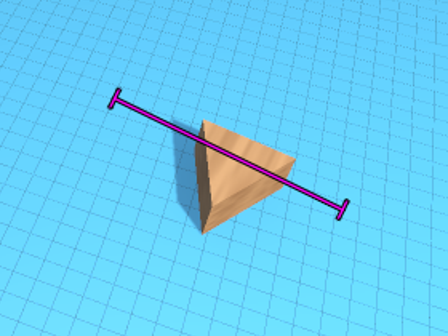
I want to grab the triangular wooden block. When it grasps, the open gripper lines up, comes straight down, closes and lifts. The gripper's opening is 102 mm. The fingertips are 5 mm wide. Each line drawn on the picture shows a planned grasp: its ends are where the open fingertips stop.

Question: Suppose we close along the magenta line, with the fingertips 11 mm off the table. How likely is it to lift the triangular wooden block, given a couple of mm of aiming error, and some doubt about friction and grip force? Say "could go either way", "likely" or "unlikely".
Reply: likely
